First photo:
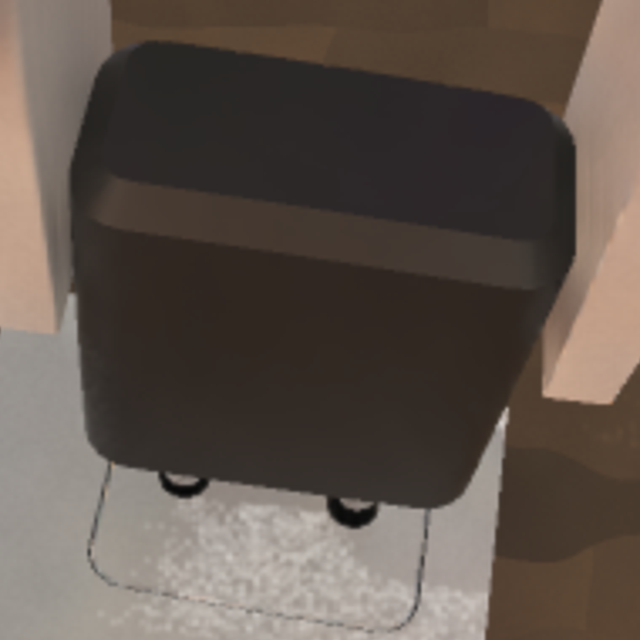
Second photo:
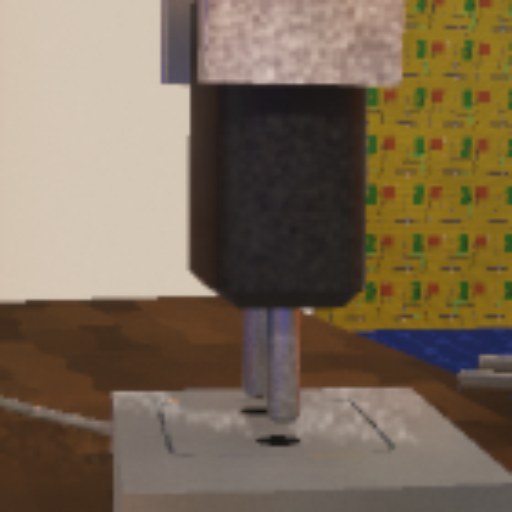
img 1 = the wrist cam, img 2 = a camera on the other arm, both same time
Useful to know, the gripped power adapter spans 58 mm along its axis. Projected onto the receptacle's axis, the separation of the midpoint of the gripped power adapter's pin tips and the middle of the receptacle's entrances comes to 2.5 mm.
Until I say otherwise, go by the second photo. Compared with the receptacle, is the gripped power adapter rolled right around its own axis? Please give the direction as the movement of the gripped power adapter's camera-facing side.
yes

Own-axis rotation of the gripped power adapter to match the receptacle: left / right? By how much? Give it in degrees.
2.9° left

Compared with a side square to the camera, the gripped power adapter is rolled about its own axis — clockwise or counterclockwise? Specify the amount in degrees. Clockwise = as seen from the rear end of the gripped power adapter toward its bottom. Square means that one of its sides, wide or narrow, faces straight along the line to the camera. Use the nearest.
10.2° counterclockwise

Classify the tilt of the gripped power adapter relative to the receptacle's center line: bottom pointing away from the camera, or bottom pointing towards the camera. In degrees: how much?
1.6° towards

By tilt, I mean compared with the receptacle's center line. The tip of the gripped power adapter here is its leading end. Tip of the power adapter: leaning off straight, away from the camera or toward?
Toward

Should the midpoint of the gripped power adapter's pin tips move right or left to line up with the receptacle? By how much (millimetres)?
0.2 mm left
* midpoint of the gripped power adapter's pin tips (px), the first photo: [270, 481]
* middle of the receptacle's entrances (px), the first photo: [268, 489]
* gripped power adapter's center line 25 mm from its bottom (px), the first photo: [291, 364]
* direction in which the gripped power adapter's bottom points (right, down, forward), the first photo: [-0.17, 0.51, 0.84]
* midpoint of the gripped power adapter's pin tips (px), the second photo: [270, 407]
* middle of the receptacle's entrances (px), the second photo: [269, 425]
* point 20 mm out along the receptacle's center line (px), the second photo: [270, 279]
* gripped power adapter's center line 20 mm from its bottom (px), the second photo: [271, 260]
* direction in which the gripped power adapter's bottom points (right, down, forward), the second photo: [-0.01, 1.00, 0.07]
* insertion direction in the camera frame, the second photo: [-0.02, 0.99, 0.10]
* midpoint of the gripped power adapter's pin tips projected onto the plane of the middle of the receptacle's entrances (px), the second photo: [270, 425]
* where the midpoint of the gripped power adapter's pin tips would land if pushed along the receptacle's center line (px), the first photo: [269, 491]
